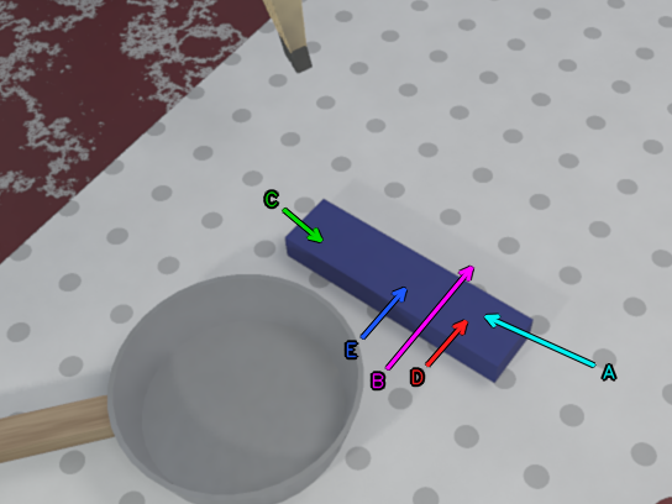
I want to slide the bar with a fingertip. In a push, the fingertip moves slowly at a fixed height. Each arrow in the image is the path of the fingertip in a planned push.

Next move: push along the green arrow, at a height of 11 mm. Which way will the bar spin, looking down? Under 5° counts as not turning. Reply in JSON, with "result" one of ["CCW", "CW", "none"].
{"result": "none"}
